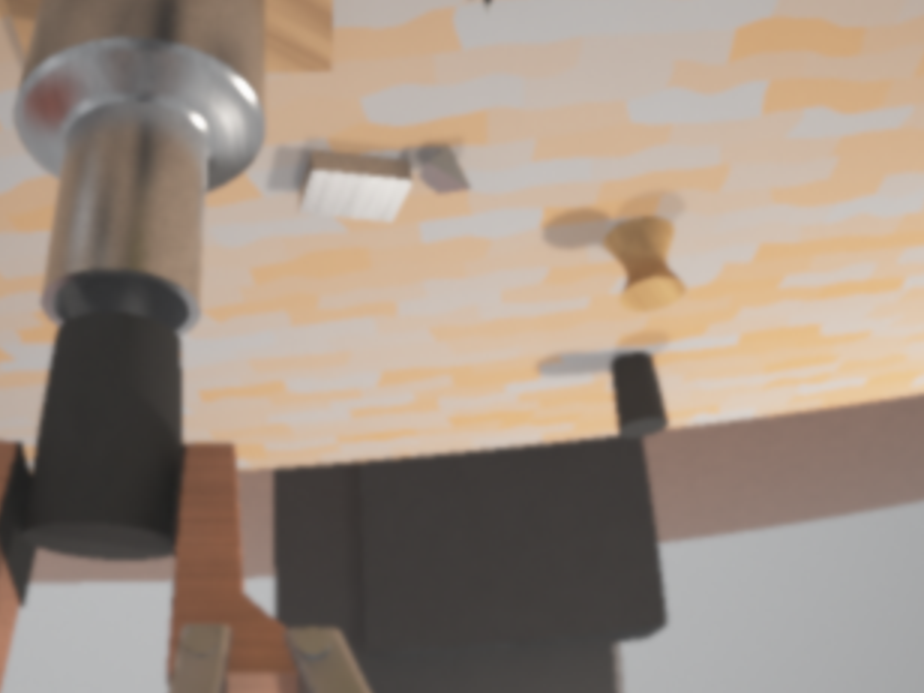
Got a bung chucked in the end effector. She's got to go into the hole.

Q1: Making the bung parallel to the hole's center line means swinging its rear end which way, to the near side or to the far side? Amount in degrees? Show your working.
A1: Leading end at (118, 341)
30 mm back along its center line: (106, 492)
If it were straight, that would be at (107, 492)
The difference has a component of 0.0 px to the far side
At about 1.57 px/mm, that's 0.0 / 1.57 = 0.0 mm
Its rear end leans asin(0.0 / 30) = 0° that way
Answer: 0 deg
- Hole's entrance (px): (120, 309)
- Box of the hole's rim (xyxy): [52, 274, 189, 341]
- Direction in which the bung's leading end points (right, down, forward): [0.00, -0.90, 0.45]
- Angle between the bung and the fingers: 26 deg
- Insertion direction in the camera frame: [0.00, -0.90, 0.45]
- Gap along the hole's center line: 7.0 mm
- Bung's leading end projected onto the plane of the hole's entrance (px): (121, 309)
